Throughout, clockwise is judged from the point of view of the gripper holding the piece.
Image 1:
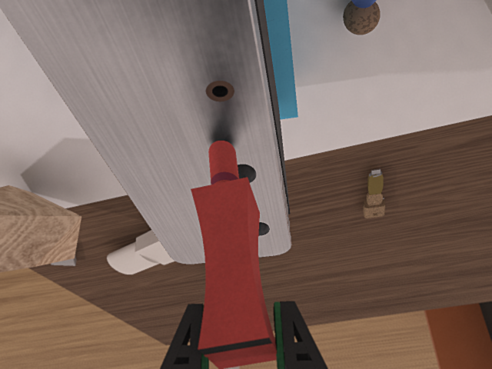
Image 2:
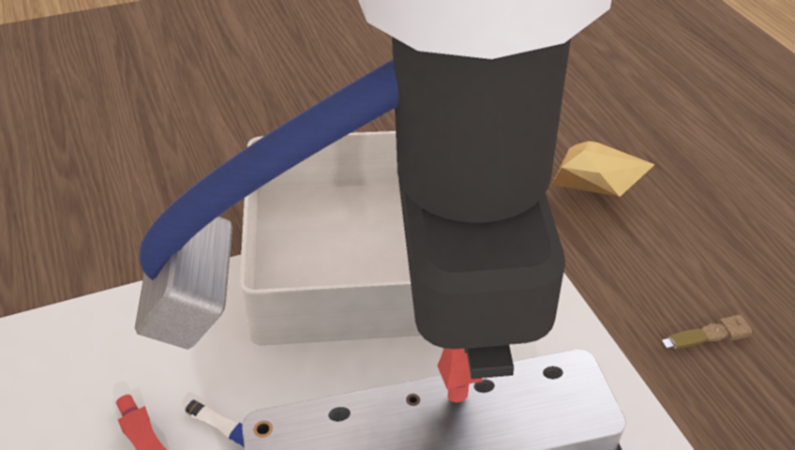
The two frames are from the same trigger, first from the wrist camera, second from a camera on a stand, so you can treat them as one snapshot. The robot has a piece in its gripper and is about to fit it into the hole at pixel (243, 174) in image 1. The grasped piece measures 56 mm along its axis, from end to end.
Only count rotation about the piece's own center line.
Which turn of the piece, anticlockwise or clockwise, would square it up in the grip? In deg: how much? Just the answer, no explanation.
clockwise, 11.4 degrees
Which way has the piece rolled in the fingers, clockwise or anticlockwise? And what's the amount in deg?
anticlockwise, 11.4 degrees
